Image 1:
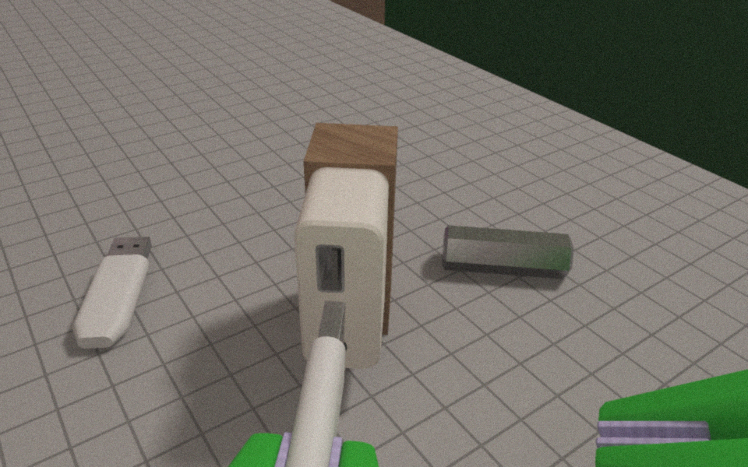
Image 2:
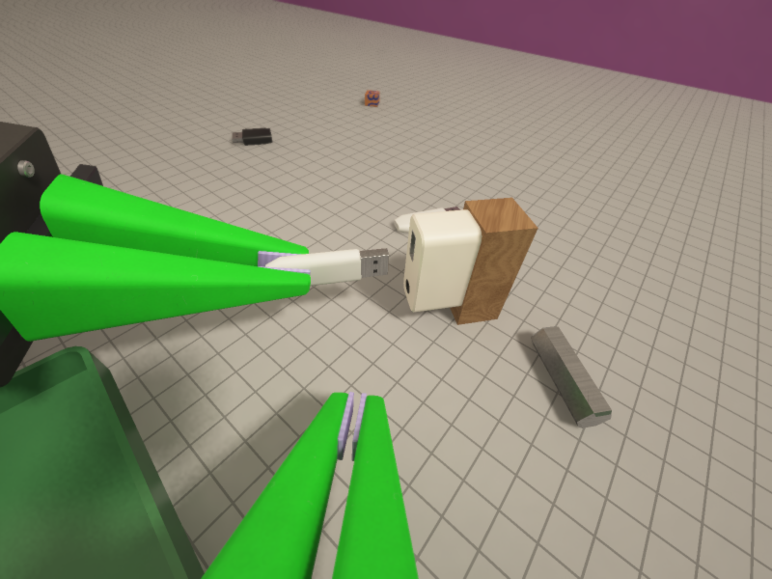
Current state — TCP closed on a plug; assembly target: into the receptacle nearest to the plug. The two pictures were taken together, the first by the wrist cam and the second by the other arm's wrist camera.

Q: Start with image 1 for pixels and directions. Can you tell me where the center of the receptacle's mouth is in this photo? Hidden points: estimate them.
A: (330, 269)
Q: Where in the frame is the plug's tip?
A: (334, 321)
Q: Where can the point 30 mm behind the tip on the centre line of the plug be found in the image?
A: (315, 436)
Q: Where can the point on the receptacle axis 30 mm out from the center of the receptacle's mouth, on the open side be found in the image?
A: (310, 367)
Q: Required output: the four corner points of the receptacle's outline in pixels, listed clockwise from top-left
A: (318, 246), (341, 247), (342, 290), (320, 289)
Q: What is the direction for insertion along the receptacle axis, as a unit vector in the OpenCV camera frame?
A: [0.06, -0.58, 0.81]
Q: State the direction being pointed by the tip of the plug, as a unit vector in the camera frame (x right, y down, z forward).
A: [0.06, -0.58, 0.81]
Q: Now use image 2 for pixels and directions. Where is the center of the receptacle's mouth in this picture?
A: (412, 246)
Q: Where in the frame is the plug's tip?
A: (387, 261)
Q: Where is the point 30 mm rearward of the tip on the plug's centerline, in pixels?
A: (316, 269)
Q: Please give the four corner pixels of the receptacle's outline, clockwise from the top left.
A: (412, 230), (415, 237), (412, 261), (409, 253)
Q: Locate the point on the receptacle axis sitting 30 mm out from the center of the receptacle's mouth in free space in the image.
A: (342, 252)
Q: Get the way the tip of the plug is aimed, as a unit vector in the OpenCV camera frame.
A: [0.98, -0.12, 0.18]
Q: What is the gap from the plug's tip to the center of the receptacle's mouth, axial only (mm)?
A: 11.2 mm
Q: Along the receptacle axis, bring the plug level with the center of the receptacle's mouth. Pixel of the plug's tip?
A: (412, 259)
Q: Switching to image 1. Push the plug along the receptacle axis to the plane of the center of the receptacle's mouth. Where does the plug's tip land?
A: (340, 288)
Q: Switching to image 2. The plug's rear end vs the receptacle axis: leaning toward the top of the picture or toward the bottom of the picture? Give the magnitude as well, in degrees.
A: 0°
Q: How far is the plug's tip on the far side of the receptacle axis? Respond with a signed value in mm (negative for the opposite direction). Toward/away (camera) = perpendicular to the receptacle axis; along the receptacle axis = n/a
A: 2.0
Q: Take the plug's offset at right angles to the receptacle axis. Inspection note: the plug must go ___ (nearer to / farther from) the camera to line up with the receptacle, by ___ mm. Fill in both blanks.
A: Nearer to, 2.0 mm
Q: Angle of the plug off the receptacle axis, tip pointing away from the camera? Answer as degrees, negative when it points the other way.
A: 0
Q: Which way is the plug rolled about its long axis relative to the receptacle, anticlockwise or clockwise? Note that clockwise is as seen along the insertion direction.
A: clockwise
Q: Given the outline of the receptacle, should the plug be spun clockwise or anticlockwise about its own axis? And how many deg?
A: anticlockwise, 2°
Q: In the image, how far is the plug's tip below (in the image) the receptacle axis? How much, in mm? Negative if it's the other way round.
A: 5.6
